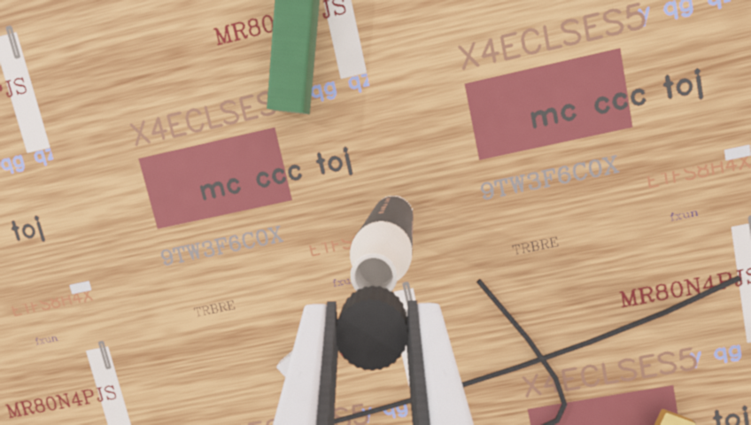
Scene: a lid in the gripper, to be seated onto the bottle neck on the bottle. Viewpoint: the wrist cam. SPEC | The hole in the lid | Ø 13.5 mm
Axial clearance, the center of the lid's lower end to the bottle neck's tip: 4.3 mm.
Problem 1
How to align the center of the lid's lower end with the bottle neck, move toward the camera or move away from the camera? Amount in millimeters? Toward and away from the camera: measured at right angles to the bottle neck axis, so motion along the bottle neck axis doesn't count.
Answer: 9.4 mm toward

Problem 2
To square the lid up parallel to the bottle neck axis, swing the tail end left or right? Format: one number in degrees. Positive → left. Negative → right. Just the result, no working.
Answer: +2

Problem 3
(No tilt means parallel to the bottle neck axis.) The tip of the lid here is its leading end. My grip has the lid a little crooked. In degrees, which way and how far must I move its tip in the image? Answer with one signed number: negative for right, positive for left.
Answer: -2°

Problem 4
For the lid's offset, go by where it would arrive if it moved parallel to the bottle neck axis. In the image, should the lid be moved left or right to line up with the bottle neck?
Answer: Left

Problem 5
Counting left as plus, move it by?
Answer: 2.8 mm
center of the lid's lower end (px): (373, 318)
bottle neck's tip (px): (373, 276)
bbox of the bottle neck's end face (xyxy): [350, 253, 397, 299]
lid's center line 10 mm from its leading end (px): (372, 330)
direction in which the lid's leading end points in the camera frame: [0.03, -0.11, 0.99]
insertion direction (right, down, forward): [0.07, -0.14, 0.99]
